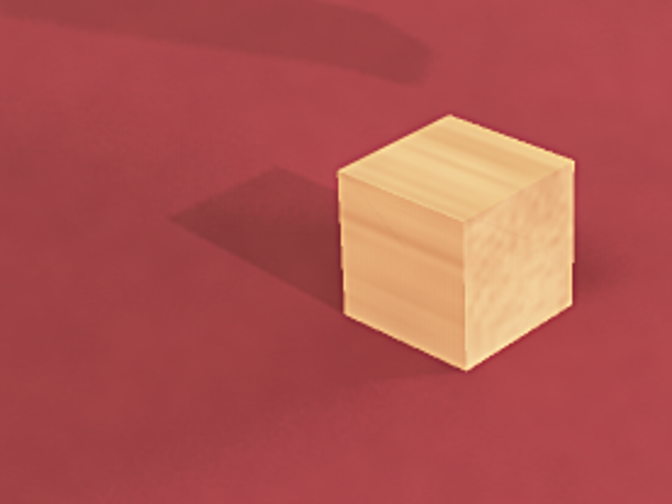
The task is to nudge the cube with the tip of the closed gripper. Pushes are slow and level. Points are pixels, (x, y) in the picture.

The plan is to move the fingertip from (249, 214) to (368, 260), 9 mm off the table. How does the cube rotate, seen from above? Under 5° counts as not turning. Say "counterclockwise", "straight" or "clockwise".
counterclockwise
